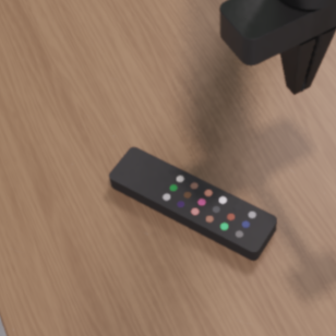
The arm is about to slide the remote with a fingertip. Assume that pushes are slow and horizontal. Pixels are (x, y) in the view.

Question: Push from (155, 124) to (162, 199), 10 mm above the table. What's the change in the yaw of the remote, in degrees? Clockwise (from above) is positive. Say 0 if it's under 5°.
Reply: -28
